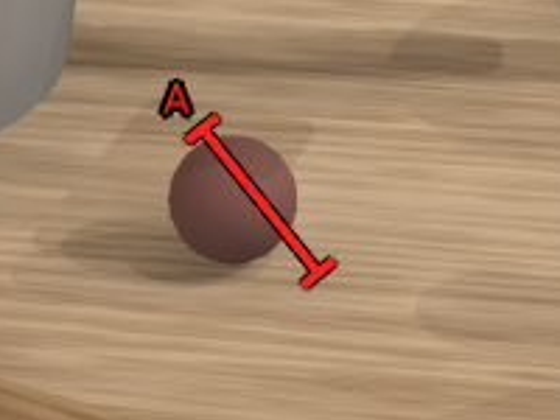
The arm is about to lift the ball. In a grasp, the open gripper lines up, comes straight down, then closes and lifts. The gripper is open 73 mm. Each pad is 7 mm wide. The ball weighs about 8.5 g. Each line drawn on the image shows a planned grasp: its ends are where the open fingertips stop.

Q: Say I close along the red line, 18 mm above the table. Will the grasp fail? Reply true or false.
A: false
